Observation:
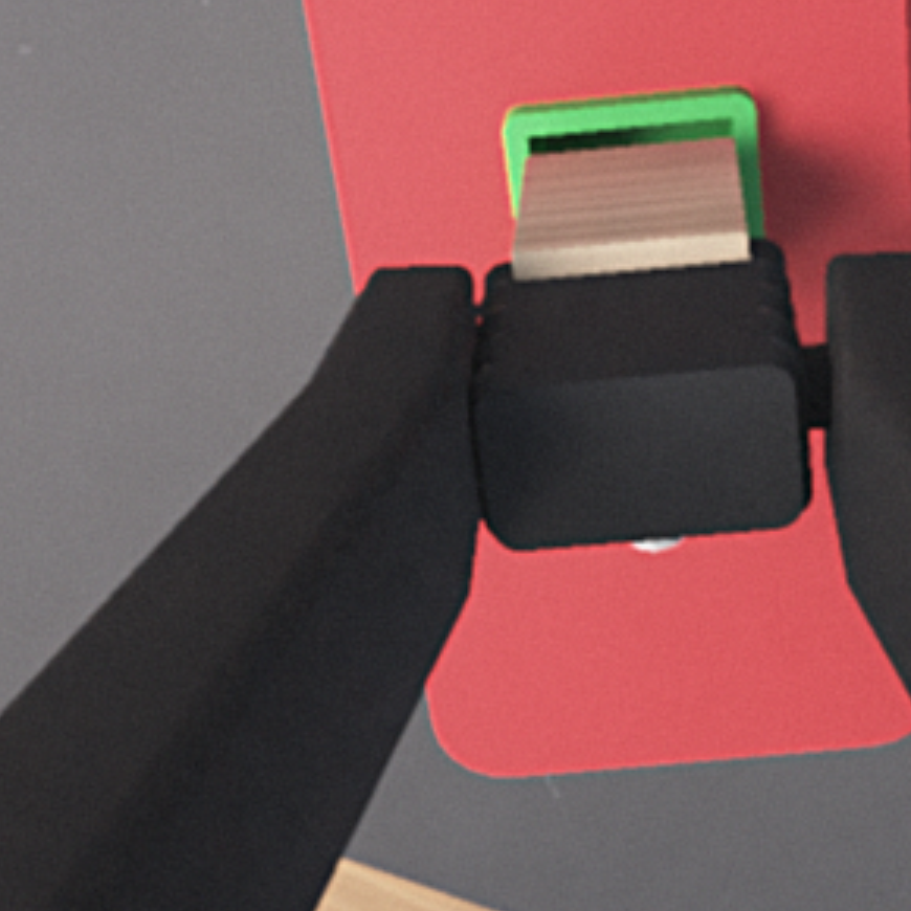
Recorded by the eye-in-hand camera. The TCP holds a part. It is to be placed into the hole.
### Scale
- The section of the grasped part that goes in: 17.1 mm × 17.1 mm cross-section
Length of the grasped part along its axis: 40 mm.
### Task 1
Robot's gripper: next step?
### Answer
It's lined up and straight, so push it straight in.
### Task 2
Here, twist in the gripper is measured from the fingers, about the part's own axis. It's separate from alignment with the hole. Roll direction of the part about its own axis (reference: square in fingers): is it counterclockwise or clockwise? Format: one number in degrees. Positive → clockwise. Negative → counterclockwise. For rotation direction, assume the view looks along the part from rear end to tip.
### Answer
-4
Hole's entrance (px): [639, 222]
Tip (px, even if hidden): [639, 232]
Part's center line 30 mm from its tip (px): [640, 393]
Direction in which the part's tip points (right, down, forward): [-0.01, -0.43, 0.90]
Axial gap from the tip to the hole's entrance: 2.4 mm
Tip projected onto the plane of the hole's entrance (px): [639, 221]
